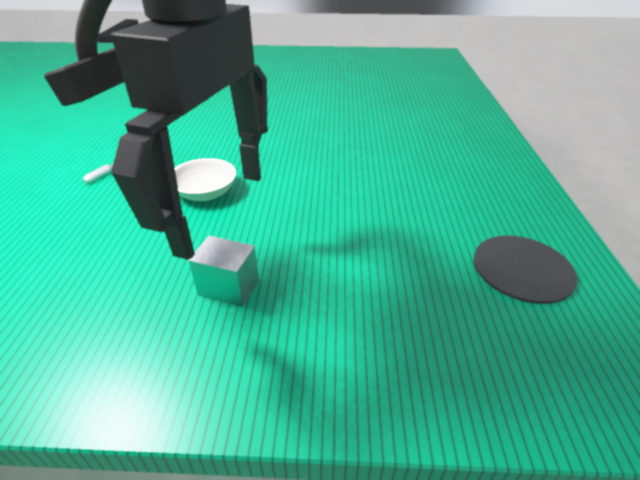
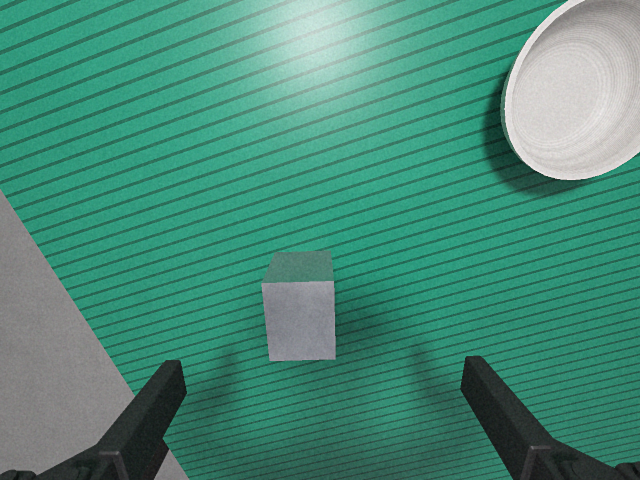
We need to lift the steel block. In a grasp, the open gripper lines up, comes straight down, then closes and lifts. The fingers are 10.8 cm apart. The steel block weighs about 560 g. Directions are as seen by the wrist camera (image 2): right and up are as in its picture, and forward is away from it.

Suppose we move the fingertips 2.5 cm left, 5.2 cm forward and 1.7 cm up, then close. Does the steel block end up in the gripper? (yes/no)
yes

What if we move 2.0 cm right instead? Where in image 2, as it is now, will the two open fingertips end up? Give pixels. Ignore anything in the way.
(235, 376) and (512, 372)
